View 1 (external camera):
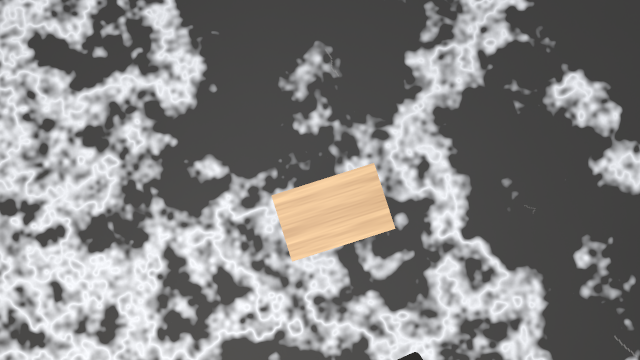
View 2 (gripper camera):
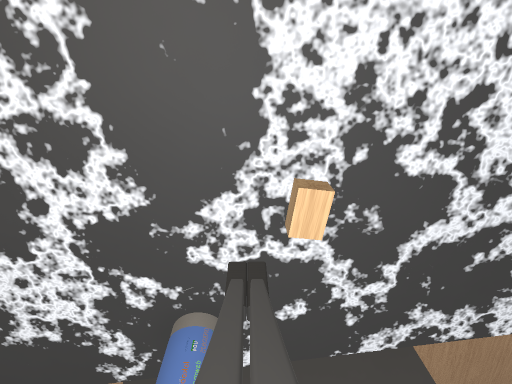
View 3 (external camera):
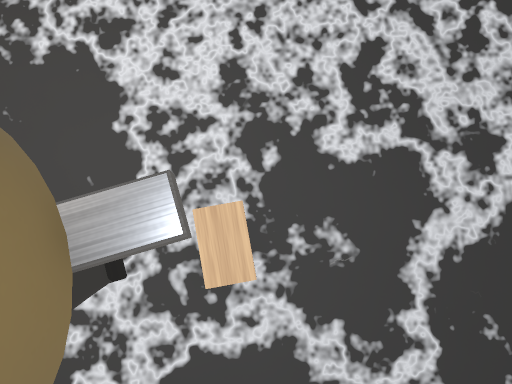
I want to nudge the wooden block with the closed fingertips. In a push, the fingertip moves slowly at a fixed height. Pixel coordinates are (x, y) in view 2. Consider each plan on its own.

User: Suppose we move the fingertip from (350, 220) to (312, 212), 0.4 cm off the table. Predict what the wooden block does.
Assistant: It slides, and turns clockwise by about 15° (seen from above).

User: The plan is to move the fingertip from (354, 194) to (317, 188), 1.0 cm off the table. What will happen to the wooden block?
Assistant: It slides, and turns counterclockwise by about 35° (seen from above).

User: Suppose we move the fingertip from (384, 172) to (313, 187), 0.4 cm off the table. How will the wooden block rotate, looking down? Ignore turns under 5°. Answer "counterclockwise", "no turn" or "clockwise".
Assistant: counterclockwise

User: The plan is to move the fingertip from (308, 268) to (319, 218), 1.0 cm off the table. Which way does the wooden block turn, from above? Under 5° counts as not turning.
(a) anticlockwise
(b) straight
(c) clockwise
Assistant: a

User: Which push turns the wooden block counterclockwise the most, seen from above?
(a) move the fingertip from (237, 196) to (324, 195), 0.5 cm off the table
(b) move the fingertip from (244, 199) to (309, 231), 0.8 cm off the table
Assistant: (b)

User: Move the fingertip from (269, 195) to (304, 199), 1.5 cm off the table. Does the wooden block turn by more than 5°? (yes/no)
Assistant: yes
